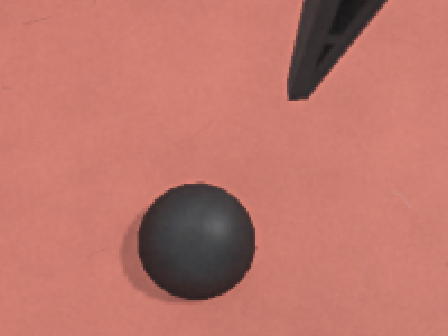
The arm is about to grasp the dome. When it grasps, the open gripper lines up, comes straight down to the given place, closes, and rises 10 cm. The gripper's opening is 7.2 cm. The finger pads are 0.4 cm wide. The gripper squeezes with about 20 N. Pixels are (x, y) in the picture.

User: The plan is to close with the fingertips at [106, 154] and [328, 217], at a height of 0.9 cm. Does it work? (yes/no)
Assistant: no
